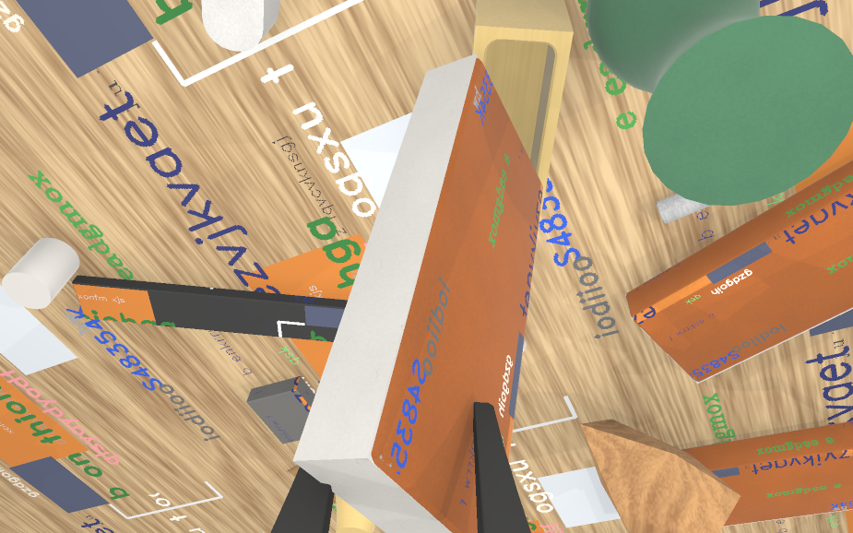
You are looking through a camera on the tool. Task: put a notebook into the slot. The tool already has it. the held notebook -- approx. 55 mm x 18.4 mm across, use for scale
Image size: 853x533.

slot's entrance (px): x=510, y=130
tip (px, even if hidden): x=488, y=134
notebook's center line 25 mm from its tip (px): x=476, y=187
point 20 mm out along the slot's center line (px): x=512, y=160
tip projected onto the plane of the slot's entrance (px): x=488, y=126
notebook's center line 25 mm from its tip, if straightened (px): x=487, y=173
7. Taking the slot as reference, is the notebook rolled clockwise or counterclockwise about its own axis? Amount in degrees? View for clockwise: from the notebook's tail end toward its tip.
29° counterclockwise
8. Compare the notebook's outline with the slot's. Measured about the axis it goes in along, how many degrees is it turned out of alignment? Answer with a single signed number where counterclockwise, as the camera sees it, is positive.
+29 degrees
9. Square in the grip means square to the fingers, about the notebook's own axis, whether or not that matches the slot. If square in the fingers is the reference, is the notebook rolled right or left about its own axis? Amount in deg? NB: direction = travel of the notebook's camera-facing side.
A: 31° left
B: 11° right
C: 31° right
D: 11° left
A
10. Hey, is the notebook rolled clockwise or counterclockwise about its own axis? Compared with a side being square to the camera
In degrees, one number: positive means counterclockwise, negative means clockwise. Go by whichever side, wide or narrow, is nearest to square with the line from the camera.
34
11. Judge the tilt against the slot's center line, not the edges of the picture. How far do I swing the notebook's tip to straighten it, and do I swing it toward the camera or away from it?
12°, away from the camera
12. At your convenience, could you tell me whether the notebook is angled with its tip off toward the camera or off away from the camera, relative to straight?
Toward
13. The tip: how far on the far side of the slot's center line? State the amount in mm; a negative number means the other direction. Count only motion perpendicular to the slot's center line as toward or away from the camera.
-1.9
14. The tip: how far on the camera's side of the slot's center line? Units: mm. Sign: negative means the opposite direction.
1.9
